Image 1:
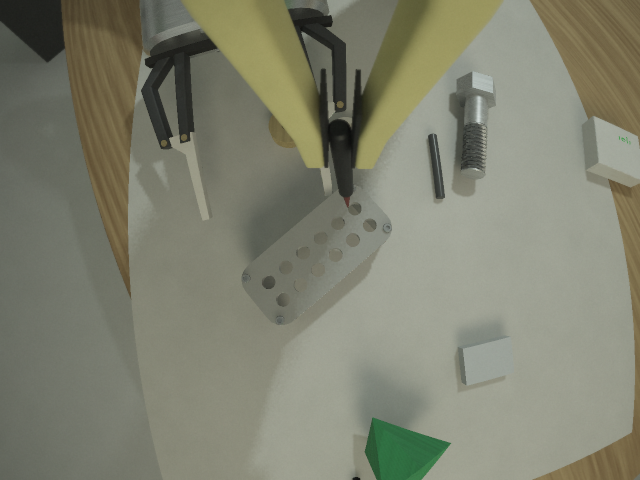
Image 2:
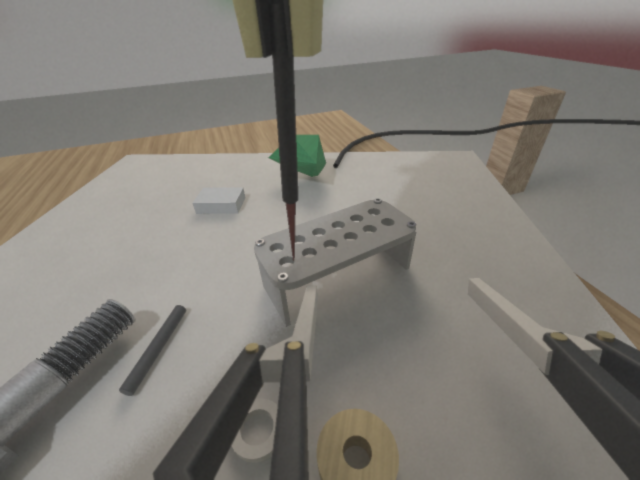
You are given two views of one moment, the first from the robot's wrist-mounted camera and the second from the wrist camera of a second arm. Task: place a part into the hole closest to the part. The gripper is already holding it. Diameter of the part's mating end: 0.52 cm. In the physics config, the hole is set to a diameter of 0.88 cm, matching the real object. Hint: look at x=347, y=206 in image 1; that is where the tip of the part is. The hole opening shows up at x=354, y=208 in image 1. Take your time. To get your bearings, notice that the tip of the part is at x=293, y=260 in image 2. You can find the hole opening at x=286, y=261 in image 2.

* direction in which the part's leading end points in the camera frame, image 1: [0.10, 0.13, 0.99]
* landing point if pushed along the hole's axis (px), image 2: x=294, y=263
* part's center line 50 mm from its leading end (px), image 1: x=345, y=184
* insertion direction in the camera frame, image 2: [0.04, 0.78, 0.62]
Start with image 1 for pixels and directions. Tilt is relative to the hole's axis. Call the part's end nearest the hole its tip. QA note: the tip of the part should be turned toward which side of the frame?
Left
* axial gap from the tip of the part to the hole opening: 2.1 mm
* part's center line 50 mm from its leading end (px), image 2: x=289, y=176
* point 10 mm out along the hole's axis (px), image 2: x=284, y=247
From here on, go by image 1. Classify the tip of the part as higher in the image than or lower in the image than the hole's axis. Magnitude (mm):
higher, 0.6 mm
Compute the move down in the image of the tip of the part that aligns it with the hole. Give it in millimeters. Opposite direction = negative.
0.6
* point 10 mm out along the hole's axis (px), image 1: x=355, y=204
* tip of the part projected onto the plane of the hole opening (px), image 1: x=347, y=207
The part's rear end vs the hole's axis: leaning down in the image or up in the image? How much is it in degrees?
down, 2°
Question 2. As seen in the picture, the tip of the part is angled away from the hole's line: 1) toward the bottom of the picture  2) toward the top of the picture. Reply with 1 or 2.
2
